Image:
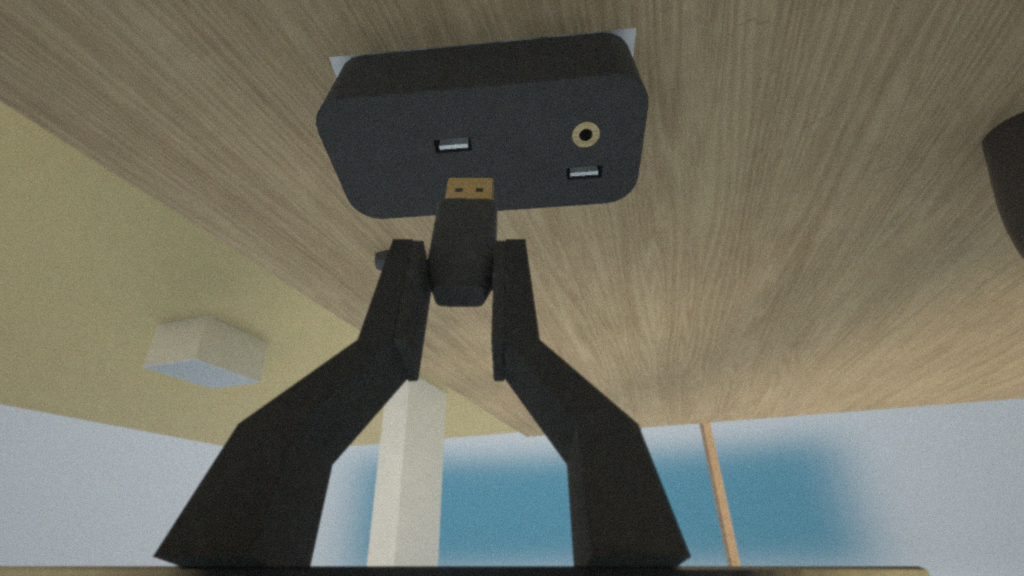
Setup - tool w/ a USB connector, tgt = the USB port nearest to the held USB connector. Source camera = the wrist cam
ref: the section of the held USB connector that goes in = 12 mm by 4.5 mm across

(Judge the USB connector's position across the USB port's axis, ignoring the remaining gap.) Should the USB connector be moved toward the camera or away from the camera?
away from the camera

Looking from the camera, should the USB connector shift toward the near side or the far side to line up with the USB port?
Far side

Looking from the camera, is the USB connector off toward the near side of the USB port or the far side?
Near side

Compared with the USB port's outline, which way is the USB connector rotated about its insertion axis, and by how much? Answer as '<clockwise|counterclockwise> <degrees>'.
clockwise 5

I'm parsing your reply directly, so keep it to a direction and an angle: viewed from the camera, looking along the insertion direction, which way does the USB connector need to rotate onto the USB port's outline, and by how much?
counterclockwise 5°

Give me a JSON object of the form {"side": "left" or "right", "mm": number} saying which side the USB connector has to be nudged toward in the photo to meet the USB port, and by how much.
{"side": "left", "mm": 7}

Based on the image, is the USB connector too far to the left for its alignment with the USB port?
No
